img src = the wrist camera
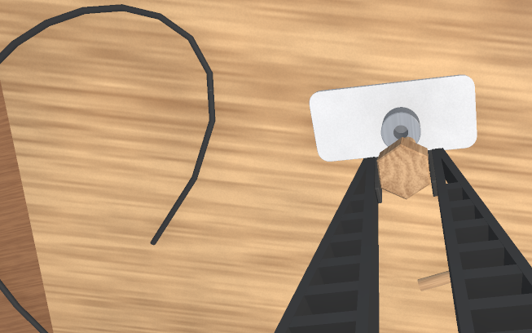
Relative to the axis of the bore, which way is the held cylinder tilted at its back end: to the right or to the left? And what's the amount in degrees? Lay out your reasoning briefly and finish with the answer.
Tip at (407,144)
30 mm back along its center line: (404,166)
If it were straight, that would be at (408,167)
The difference has a component of 3.9 px to the left
At about 2.9 px/mm, that's 3.9 / 2.9 = 1.3 mm
Its back end leans asin(1.3 / 30) = 2° that way, so its tip points to the right
=> Left, 2 degrees
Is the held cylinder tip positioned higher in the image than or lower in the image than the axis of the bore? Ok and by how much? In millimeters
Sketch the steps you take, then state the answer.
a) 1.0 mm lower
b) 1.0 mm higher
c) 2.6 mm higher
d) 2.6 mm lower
Tip at (407,144), bore at (400,132)
Gap along the axis ≈ 25.7 mm
Pushed straight in, it lands at (407,130)
Its miss has a component of 2.2 px toward the top of the picture
Scale that way ≈ 2.11 px/mm
Offset = 2.2 / 2.11 = 1.0 mm
=> b
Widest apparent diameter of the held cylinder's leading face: 16 px
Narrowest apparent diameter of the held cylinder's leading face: 16 px
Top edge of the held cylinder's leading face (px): (408,136)
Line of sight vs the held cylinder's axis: 14 degrees
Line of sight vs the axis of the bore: 13 degrees
